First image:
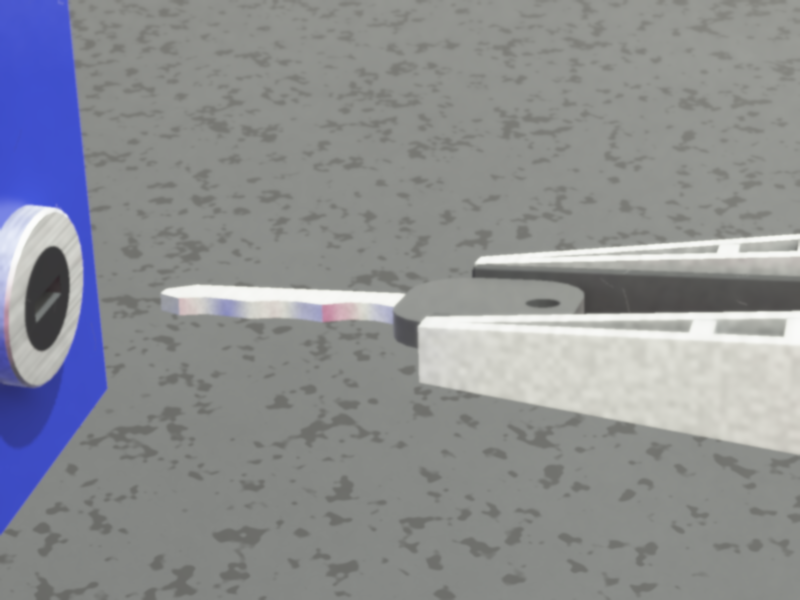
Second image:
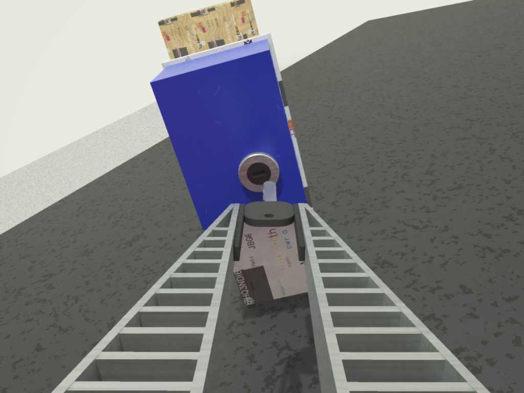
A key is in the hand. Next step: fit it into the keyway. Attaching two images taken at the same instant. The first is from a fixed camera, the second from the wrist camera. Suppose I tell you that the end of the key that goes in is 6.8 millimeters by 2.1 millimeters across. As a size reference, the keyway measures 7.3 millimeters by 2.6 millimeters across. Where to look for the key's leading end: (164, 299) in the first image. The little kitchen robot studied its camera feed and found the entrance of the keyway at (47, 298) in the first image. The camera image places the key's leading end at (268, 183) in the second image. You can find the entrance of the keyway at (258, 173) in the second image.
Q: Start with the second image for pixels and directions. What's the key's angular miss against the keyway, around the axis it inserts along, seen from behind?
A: 14.2 degrees clockwise

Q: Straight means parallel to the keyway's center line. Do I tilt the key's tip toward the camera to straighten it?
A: Yes.

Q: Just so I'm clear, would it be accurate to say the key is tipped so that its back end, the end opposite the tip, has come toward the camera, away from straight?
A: Yes
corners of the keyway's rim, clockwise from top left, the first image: (58, 274), (61, 293), (36, 323), (33, 303)
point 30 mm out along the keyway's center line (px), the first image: (287, 329)
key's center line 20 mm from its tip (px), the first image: (322, 306)
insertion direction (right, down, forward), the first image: [-0.97, -0.12, 0.21]
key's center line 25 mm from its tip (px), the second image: (268, 200)
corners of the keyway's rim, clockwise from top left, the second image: (251, 173), (265, 169), (266, 174), (252, 177)
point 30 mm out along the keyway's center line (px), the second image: (259, 198)
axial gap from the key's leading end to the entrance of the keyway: 12.9 mm
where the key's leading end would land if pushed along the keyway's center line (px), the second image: (268, 173)
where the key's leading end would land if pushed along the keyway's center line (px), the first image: (64, 287)
